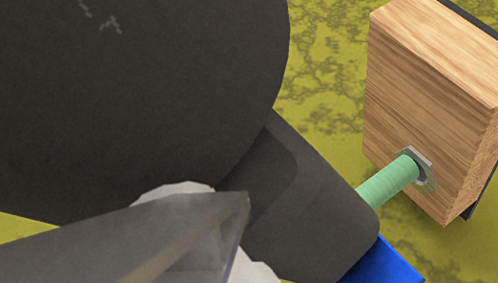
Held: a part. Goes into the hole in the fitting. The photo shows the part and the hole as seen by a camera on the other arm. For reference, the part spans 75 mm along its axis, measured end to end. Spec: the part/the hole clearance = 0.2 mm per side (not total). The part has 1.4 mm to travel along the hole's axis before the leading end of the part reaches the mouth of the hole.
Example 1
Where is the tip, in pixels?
(409, 166)
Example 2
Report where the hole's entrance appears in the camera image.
(414, 171)
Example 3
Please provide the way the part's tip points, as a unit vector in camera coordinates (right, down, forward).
[0.76, -0.56, 0.32]
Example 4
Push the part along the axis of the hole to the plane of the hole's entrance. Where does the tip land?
(411, 164)
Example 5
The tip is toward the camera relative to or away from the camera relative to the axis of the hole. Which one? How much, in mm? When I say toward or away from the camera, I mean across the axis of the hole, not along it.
1.3 mm toward
